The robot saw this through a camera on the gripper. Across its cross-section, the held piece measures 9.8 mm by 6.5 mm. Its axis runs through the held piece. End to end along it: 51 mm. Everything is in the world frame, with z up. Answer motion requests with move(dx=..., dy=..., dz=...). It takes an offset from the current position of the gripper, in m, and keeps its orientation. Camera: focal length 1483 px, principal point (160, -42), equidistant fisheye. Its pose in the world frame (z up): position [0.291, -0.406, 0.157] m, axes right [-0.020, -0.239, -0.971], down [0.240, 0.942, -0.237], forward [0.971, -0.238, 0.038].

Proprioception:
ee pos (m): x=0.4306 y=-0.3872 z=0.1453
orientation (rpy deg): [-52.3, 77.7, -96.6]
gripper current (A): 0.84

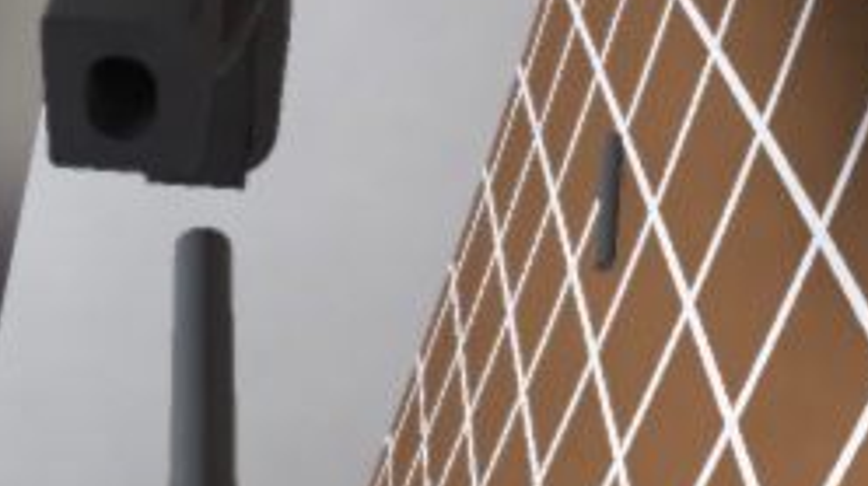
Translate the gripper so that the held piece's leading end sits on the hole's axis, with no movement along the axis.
move(dx=-0.0139, dy=-0.0132, dz=0.0128)

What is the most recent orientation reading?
[-52.3, 77.7, -96.6]
